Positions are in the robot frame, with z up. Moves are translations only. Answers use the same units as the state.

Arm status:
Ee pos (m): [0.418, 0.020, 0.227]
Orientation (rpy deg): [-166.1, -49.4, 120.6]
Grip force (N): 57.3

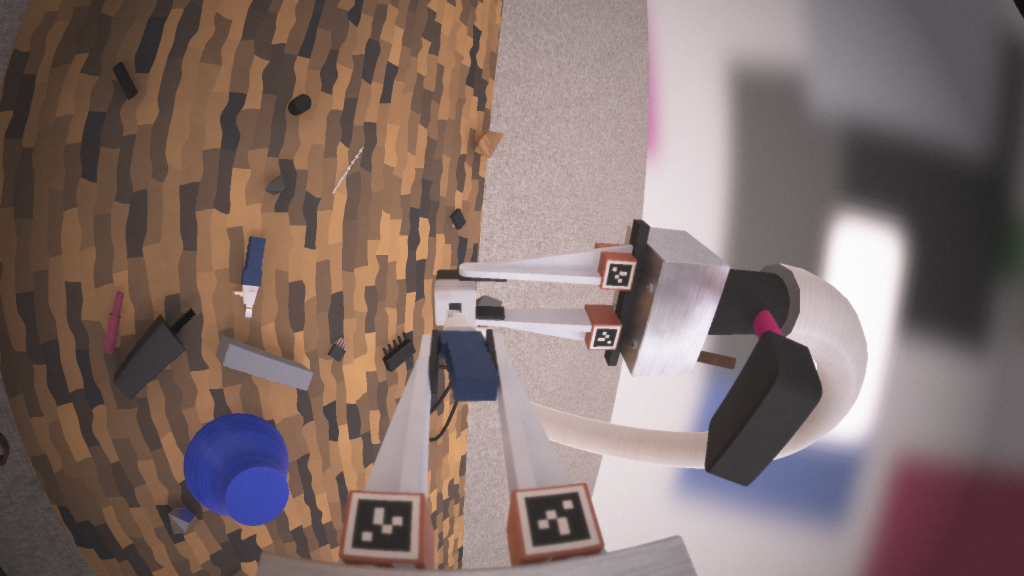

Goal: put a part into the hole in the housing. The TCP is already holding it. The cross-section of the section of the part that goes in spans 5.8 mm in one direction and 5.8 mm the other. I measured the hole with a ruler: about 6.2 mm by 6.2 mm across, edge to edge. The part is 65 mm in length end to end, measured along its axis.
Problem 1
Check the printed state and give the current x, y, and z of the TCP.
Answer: [0.418, 0.020, 0.227]
